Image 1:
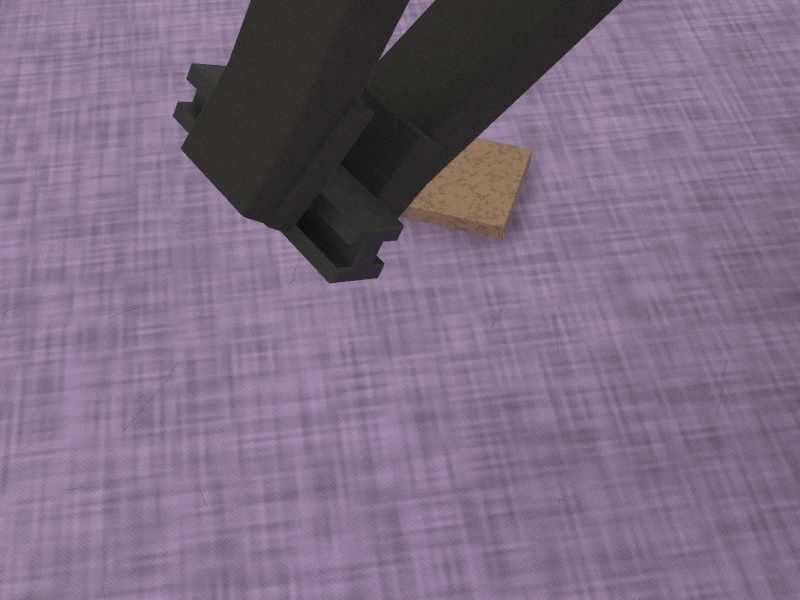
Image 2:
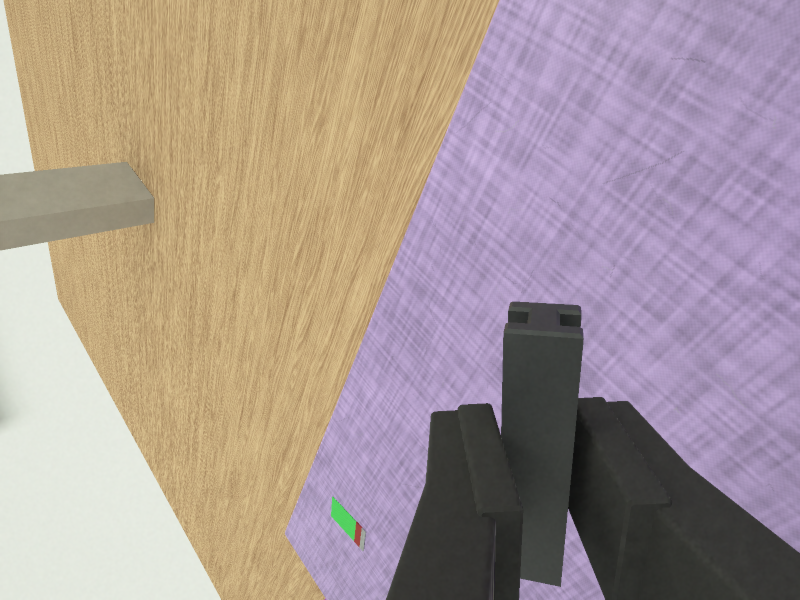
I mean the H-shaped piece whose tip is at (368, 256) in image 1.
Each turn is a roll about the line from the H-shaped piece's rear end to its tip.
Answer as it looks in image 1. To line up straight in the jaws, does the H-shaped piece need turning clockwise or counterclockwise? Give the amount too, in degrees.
clockwise, 17°
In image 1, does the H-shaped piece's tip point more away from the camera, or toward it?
toward
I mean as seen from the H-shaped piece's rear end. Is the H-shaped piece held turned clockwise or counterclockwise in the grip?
clockwise
